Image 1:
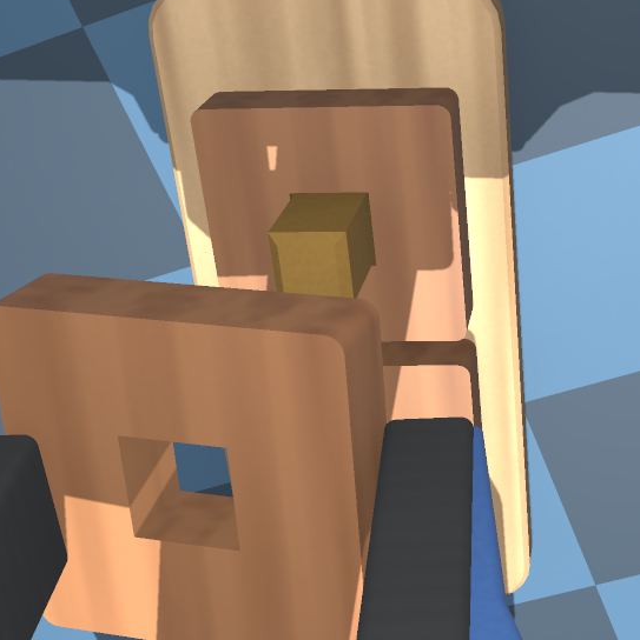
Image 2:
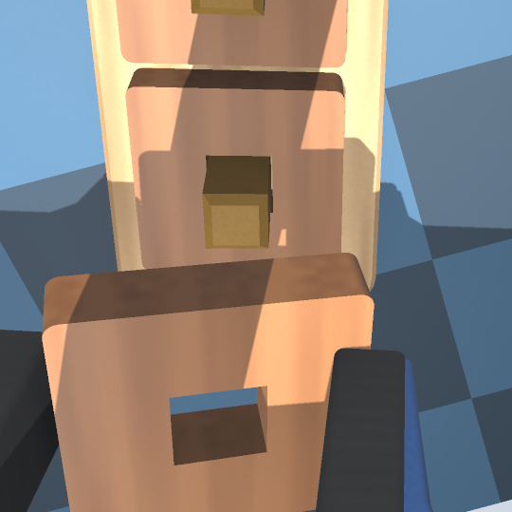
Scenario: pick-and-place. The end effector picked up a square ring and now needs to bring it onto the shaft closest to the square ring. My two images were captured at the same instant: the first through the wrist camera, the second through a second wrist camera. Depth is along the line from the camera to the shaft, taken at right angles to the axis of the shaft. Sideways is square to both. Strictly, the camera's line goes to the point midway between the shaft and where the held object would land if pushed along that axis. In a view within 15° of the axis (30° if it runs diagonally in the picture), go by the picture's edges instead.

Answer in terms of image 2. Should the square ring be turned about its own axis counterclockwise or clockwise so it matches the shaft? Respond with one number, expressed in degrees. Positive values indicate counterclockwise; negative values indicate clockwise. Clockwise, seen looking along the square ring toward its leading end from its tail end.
1.0
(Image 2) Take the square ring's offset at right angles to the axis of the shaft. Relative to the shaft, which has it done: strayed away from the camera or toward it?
toward
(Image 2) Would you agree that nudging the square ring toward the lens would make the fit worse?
Yes
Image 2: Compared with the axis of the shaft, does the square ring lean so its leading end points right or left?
left
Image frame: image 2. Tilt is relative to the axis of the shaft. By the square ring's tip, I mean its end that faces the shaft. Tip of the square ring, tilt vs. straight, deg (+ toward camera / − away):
2.7°
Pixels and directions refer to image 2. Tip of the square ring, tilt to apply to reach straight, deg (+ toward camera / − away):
-2.7°
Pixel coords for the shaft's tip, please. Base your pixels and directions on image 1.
x=309, y=272
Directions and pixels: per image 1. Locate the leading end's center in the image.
x=223, y=449
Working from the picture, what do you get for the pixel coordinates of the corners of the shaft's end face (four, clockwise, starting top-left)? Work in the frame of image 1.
x=277, y=246, x=334, y=245, x=340, y=298, x=284, y=298
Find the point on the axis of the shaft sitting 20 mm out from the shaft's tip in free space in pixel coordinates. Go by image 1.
x=268, y=343
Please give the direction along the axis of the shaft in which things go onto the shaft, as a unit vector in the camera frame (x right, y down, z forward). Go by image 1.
[0.06, -0.44, 0.90]
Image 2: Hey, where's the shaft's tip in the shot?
x=235, y=225
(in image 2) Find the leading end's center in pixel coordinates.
x=212, y=376
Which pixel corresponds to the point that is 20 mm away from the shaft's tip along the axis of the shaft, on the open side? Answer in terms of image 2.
x=228, y=293
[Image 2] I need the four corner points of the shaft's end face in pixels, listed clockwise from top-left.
x=211, y=205, x=258, y=205, x=259, y=245, x=213, y=245
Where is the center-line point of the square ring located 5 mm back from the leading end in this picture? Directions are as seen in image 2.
x=216, y=403
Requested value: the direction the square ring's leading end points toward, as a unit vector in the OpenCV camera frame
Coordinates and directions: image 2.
[-0.30, -0.56, 0.77]
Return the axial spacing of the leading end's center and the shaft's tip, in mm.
41.0
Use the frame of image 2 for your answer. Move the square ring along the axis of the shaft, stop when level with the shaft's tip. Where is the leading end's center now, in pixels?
x=230, y=219
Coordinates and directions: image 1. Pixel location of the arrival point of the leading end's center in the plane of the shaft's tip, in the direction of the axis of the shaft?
x=315, y=280
